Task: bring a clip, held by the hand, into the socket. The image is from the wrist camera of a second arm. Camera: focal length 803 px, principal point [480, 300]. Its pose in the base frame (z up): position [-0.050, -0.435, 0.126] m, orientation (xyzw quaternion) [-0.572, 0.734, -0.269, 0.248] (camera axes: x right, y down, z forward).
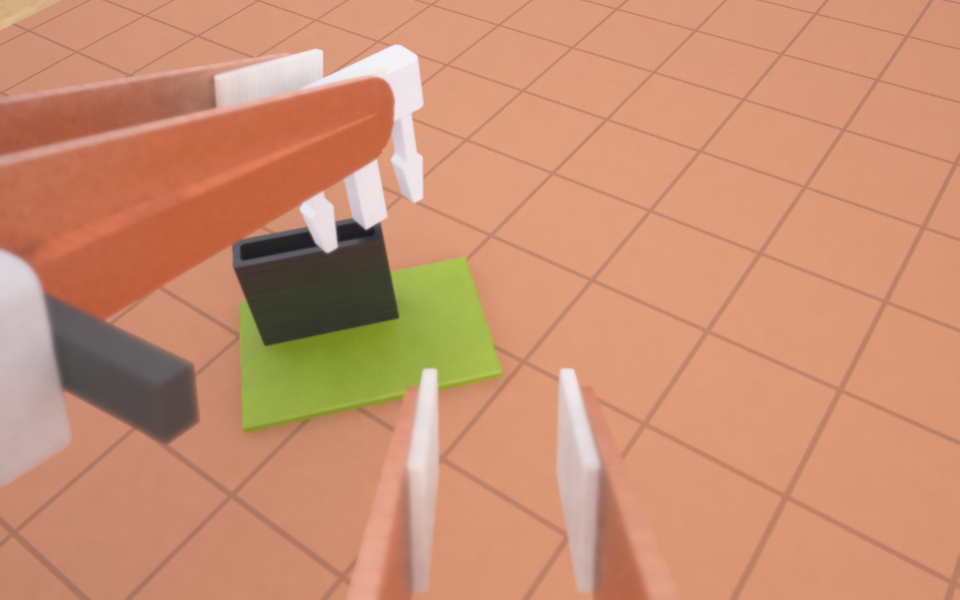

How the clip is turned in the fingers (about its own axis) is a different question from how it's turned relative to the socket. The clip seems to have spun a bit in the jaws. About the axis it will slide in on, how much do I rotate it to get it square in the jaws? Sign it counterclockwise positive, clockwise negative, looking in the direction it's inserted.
20°

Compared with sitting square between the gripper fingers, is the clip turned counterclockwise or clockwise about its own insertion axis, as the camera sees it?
Clockwise
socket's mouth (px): [307, 239]

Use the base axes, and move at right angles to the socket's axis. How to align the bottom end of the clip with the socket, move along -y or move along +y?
+y
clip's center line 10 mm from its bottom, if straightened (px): [364, 190]
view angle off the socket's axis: 49 degrees
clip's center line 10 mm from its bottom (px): [364, 190]
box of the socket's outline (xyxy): [239, 218, 375, 261]

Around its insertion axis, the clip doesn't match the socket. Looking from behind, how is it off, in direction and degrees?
Counter-clockwise by 28°

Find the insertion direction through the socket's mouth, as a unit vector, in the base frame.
[0.00, 0.00, -1.00]

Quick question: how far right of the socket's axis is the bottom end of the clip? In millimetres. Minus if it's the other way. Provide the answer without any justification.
18

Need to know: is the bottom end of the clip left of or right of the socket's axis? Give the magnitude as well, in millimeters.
18 mm right

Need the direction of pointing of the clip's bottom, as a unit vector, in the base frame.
[0.00, 0.00, -1.00]
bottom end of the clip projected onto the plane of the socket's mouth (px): [372, 226]
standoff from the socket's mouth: 3 mm
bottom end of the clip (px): [370, 219]
